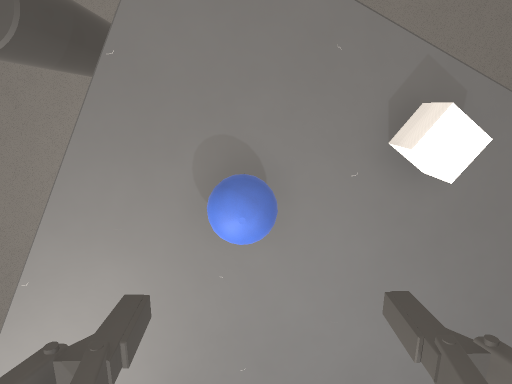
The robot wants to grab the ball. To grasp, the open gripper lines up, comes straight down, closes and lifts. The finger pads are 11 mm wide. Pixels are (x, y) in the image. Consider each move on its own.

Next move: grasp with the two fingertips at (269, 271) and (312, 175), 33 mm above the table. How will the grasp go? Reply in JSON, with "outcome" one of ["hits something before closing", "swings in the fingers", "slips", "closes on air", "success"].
{"outcome": "closes on air"}

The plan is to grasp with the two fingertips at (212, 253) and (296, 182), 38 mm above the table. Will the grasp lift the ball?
Yes

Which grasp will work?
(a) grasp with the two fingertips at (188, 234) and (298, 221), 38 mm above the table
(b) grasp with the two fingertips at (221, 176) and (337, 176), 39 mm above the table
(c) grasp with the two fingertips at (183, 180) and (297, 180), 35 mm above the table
(a)
